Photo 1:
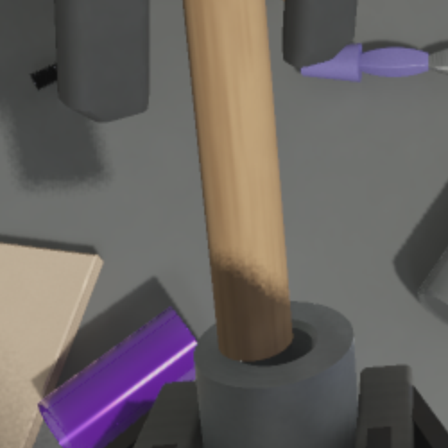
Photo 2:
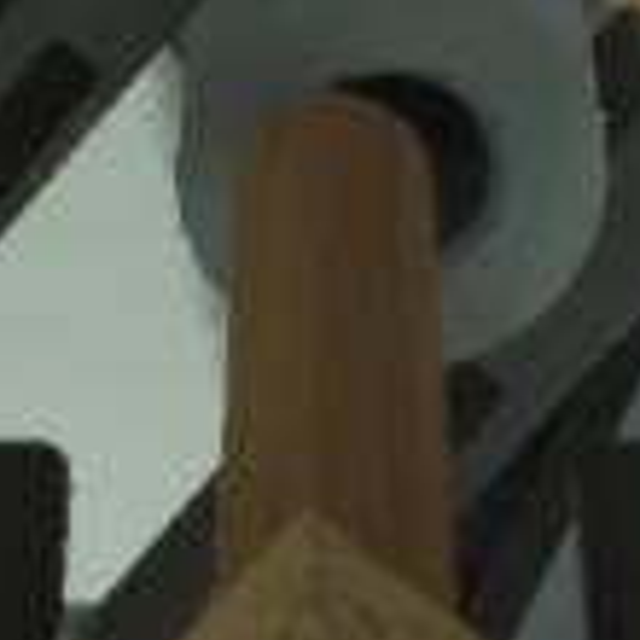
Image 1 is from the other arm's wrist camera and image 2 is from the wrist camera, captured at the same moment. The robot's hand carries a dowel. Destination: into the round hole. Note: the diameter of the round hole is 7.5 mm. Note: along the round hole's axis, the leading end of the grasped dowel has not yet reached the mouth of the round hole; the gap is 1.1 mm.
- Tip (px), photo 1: (255, 340)
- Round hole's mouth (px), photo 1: (274, 341)
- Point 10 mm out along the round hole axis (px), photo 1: (266, 252)
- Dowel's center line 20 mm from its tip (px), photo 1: (238, 153)
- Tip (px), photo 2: (333, 185)
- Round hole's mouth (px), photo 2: (390, 175)
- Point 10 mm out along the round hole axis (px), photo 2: (395, 285)
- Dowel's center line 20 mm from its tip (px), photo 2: (335, 423)
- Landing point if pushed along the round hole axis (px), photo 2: (333, 174)
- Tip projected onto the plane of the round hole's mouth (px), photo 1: (256, 350)
